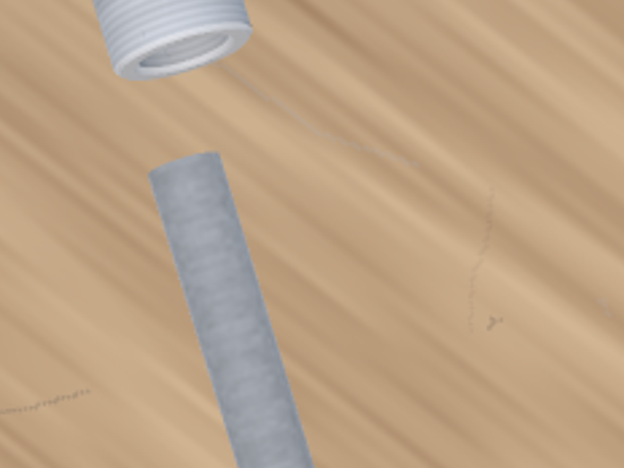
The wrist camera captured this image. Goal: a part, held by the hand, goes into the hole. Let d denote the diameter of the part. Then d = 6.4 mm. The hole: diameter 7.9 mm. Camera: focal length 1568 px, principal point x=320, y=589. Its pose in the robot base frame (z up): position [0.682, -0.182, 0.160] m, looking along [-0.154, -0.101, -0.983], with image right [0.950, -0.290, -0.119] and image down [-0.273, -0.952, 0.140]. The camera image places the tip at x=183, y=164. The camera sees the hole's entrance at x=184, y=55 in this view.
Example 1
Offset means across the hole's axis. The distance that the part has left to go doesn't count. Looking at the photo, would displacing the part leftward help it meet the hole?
No
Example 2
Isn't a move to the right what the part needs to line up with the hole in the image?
Yes
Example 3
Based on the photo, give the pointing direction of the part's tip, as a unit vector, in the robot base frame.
[0.00, 1.00, 0.00]
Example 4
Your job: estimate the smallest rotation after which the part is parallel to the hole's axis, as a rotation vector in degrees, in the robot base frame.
[0, 0, 0]
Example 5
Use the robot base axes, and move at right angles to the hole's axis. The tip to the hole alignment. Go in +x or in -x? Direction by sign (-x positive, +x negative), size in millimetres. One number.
-2.7
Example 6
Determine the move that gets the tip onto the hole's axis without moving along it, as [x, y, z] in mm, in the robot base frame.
[2.7, 0.0, -0.8]
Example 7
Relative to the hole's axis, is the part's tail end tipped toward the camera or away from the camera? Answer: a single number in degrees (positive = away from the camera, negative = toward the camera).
0
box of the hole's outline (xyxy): [140, 37, 229, 73]
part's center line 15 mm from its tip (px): x=236, y=336
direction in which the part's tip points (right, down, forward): [-0.29, -0.95, -0.10]
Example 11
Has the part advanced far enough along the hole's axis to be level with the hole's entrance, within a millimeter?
no
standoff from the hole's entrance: 8.6 mm
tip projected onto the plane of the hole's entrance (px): x=153, y=64
